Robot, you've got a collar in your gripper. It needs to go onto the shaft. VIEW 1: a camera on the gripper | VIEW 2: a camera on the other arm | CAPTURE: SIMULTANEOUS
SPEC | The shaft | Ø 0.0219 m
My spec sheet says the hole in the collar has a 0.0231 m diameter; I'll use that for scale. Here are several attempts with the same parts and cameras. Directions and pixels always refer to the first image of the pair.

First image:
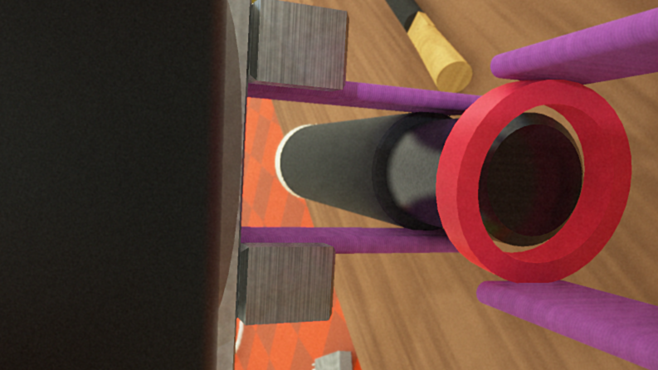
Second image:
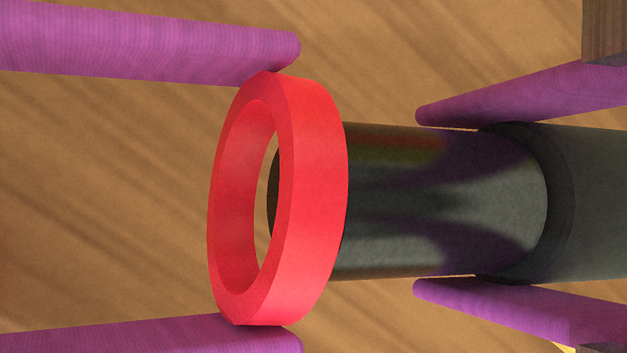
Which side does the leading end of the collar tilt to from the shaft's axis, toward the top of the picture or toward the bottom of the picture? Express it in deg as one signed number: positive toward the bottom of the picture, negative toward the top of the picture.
-5
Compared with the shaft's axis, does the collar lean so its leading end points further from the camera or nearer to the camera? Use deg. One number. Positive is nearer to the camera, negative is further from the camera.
1
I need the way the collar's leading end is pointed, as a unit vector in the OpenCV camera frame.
[-0.30, -0.18, 0.94]
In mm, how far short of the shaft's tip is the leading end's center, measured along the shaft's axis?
3 mm

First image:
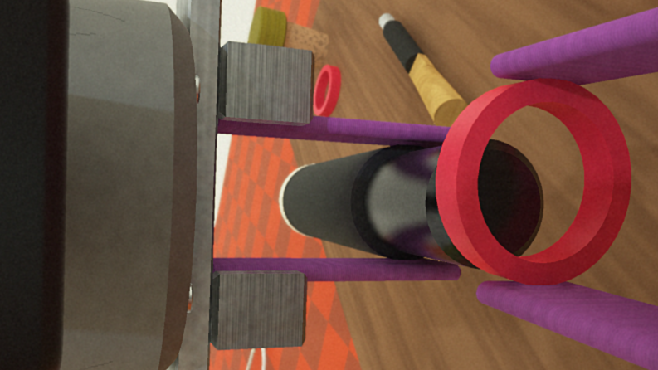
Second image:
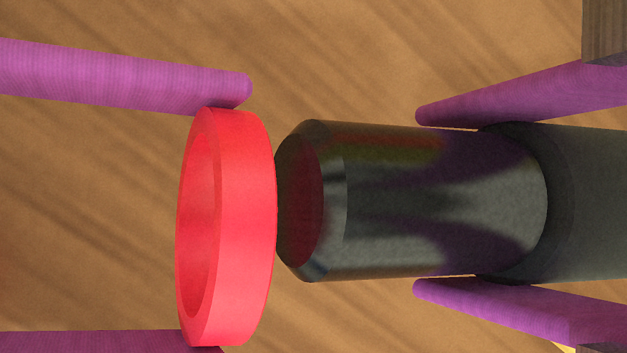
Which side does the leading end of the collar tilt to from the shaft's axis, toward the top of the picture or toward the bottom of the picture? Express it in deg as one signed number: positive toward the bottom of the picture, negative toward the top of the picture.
-3
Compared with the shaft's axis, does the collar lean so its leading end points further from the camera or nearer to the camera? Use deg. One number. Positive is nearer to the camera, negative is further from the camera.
3
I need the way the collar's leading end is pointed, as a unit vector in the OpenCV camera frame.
[-0.29, -0.06, 0.96]
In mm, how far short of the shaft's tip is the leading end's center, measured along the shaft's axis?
7 mm

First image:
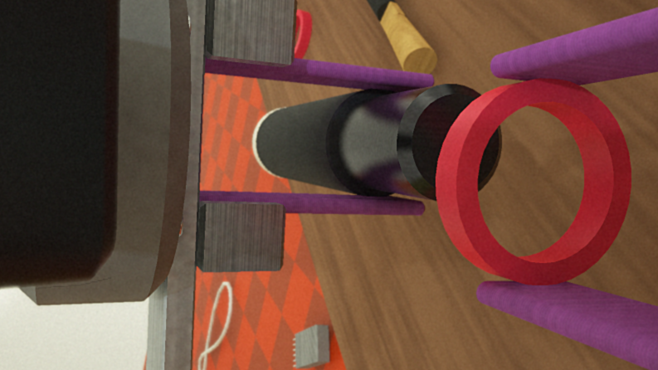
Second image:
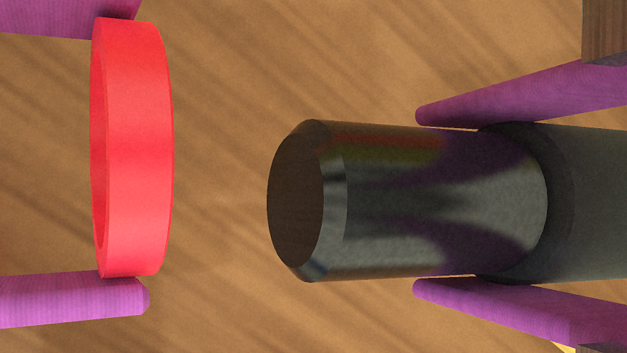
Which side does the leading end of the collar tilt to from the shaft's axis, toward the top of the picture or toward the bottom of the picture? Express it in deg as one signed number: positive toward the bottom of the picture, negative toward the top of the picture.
2
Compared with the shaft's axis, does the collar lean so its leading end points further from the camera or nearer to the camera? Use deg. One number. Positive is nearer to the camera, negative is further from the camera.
0
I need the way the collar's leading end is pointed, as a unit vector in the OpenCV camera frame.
[-0.29, -0.06, 0.96]
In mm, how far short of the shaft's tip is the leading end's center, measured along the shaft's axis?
19 mm

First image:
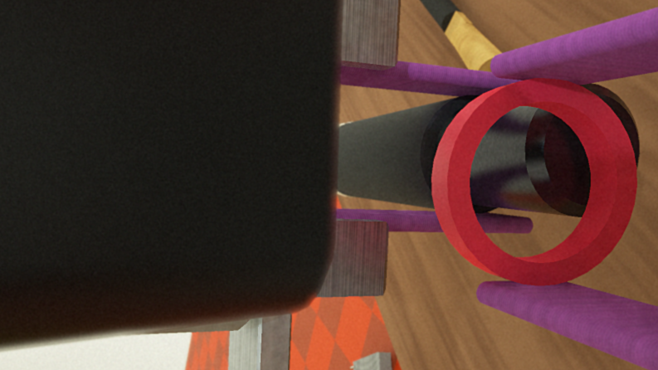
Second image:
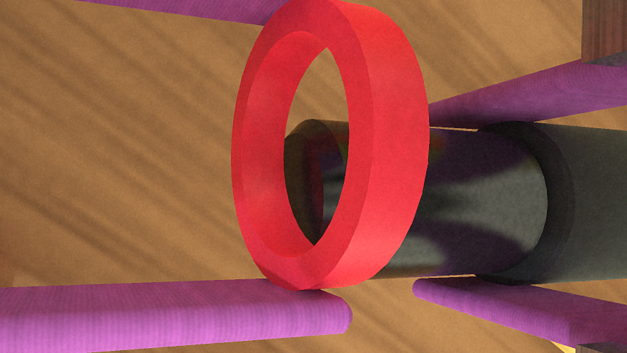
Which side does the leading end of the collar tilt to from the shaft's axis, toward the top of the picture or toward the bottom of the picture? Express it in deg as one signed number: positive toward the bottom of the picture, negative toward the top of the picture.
1
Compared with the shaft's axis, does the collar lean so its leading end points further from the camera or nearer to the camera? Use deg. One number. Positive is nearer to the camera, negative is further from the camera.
-4
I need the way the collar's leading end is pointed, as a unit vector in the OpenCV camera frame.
[-0.18, -0.04, 0.98]
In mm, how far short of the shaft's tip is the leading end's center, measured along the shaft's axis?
1 mm

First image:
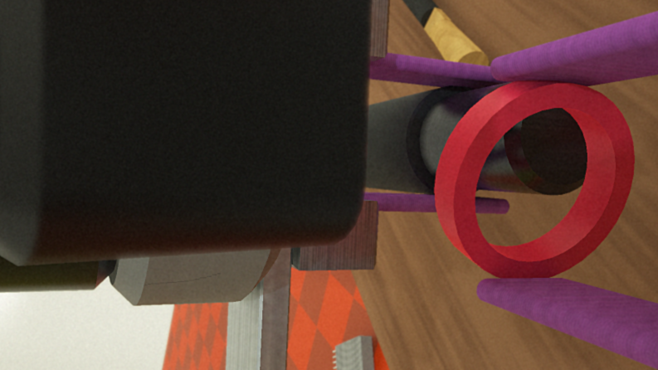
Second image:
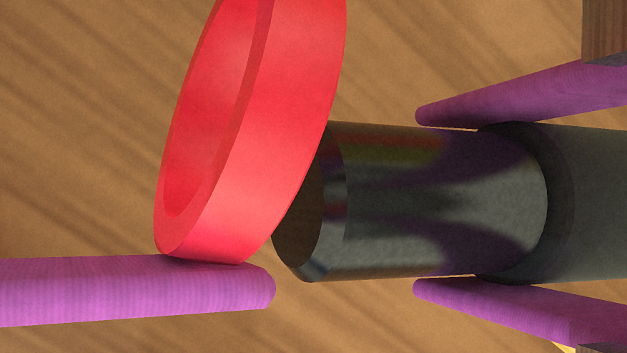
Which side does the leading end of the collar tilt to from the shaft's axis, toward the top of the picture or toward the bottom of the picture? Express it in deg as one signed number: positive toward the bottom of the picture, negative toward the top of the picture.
-15
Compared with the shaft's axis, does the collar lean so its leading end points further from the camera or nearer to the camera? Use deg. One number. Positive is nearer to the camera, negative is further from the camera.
-1
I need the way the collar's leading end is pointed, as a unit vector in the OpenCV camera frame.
[-0.27, -0.32, 0.91]
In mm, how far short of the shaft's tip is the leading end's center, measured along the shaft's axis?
11 mm
